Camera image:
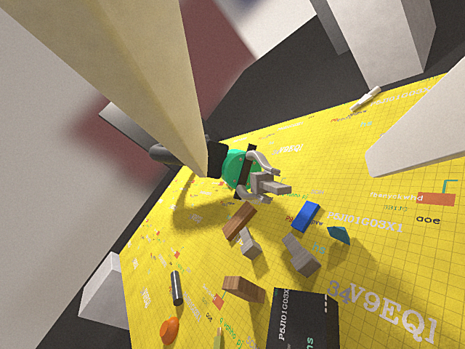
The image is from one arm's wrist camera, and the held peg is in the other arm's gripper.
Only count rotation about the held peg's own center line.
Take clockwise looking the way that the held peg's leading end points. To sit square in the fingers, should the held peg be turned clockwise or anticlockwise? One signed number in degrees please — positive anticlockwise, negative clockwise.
+18
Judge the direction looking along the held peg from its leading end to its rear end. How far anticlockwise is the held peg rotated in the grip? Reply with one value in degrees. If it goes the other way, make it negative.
+18
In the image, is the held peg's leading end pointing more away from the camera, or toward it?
toward
